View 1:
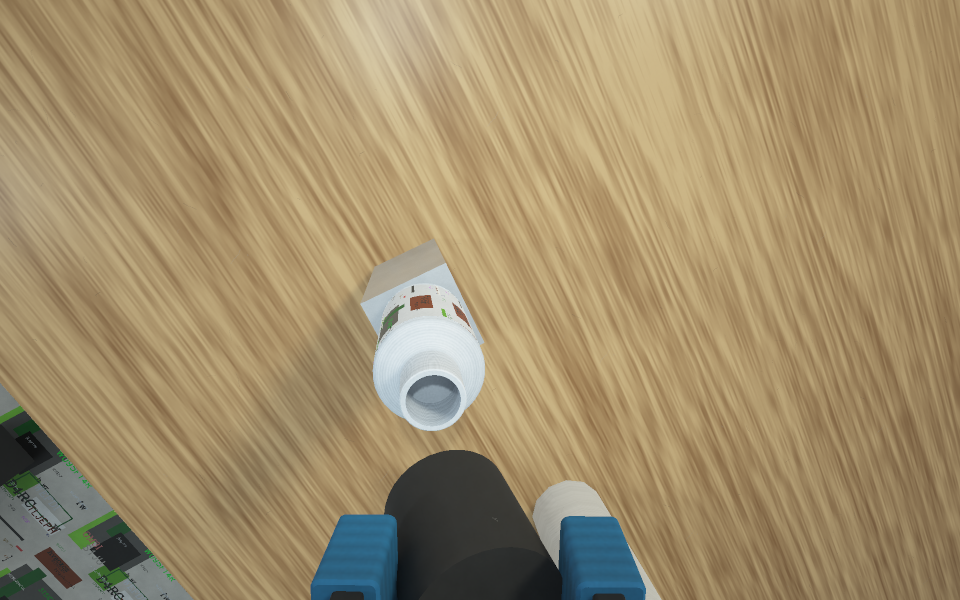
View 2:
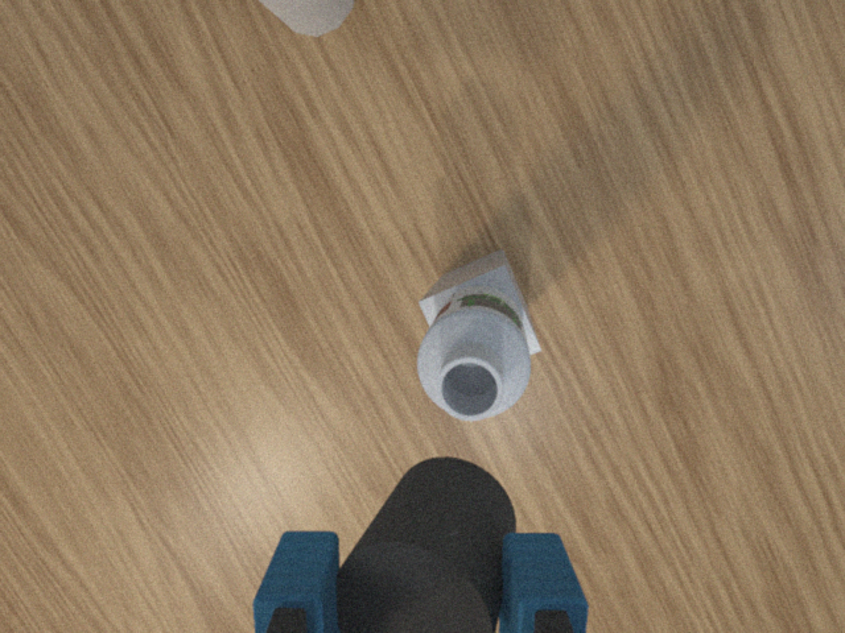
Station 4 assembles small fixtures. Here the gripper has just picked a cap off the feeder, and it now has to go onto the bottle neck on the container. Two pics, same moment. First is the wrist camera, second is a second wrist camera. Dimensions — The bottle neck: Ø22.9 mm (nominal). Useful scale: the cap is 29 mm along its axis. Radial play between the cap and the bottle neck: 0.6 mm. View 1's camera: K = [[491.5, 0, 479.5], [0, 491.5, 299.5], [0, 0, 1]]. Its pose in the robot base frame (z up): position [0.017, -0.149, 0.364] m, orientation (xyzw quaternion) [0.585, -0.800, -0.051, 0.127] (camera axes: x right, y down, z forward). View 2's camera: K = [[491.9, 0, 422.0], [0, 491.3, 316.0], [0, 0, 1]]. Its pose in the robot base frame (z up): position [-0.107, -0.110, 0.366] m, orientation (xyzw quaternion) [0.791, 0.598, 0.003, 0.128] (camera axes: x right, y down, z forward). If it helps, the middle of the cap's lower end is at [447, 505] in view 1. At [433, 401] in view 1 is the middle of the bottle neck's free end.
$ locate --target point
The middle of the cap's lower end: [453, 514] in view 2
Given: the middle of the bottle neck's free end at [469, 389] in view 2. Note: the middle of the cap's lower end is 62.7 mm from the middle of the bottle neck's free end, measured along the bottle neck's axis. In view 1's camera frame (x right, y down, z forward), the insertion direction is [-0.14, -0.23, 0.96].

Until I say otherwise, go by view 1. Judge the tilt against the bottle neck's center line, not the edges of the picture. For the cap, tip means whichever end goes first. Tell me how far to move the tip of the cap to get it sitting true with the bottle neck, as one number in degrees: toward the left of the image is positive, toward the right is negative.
-8.7°

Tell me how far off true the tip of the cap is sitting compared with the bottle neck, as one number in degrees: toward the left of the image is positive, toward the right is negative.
8.7°

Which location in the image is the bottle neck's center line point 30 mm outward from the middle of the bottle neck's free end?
[438, 446]

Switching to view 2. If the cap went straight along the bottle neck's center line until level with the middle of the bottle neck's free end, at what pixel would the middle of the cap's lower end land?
[469, 403]

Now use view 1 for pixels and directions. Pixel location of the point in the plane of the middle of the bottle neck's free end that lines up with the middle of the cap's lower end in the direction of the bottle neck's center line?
[432, 387]

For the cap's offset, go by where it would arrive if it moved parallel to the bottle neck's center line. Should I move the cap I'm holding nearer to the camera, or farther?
I should move it farther.

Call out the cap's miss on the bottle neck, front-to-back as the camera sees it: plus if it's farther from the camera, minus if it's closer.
-4.9 mm

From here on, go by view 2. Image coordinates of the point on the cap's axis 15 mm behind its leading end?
[433, 560]

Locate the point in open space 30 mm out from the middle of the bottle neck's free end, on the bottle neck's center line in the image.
[463, 427]

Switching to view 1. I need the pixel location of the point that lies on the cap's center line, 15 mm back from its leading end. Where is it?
[465, 556]

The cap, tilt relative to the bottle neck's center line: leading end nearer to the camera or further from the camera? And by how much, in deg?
1.6° nearer

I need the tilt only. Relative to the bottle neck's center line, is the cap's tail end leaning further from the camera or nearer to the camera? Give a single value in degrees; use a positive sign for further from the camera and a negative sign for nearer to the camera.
1.6

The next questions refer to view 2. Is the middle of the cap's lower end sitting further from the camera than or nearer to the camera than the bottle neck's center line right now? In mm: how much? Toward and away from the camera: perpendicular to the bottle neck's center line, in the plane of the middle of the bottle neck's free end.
4.8 mm further
